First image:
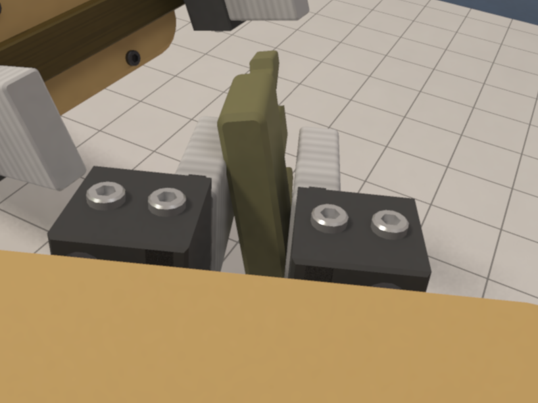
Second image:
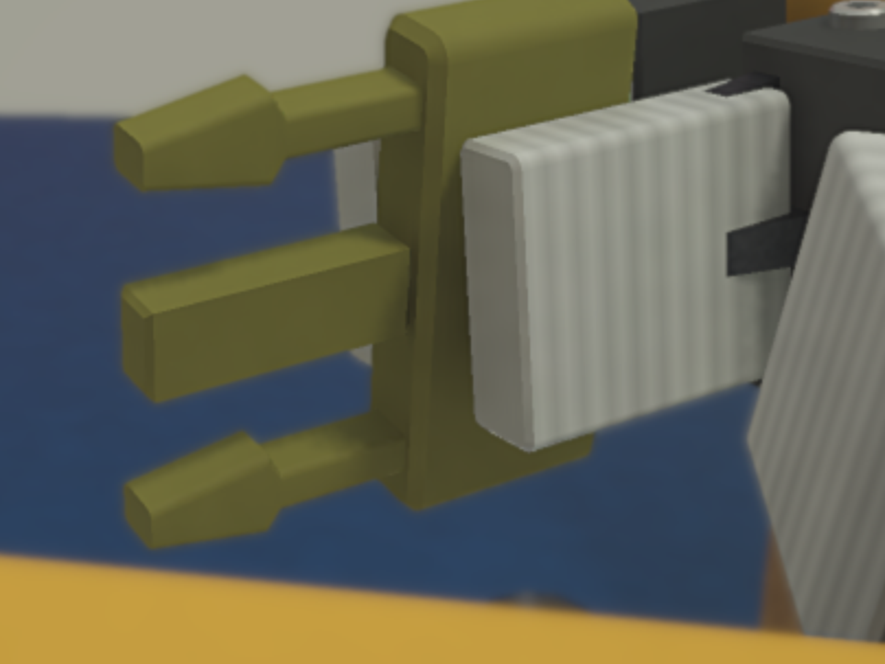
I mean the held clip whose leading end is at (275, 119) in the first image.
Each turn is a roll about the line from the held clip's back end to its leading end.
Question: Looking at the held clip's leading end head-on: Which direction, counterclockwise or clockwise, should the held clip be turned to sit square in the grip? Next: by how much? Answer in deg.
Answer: 11° counterclockwise
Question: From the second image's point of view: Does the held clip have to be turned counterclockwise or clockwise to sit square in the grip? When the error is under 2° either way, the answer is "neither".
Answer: Counterclockwise
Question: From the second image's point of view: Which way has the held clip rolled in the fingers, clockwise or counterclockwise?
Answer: Clockwise
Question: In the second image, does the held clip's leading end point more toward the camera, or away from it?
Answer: Toward
